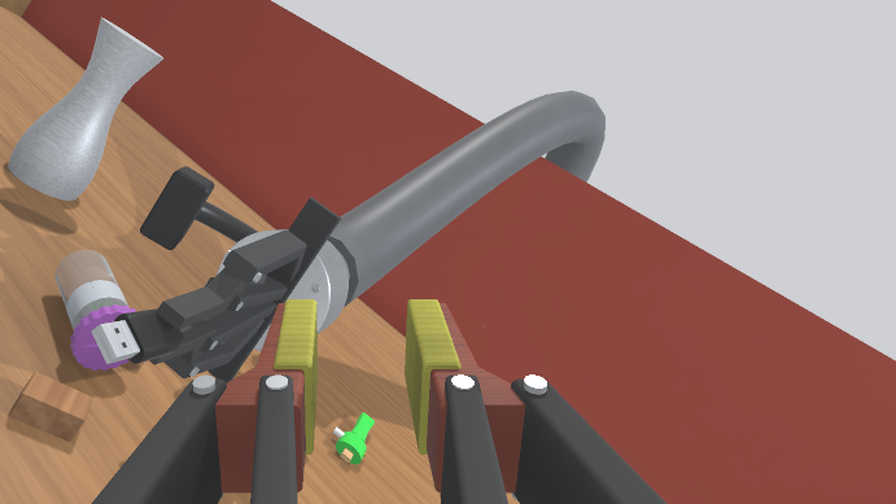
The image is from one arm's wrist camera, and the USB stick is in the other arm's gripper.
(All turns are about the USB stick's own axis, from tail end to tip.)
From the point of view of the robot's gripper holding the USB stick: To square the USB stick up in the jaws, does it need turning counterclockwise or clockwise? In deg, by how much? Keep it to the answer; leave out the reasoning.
21° clockwise
